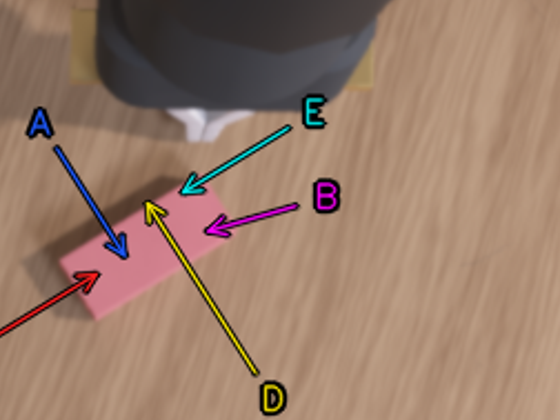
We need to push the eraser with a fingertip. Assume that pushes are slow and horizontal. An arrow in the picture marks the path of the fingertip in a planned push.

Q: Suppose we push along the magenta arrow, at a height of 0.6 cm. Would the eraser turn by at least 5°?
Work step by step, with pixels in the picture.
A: The push goes from (295, 206) to (208, 231).
In the picture, it goes mostly left.
The center of mass is at (148, 247).
The push's line passes through the center of mass.
Pushing left, through the center of mass, slides it with almost no turn.
Answer: No.
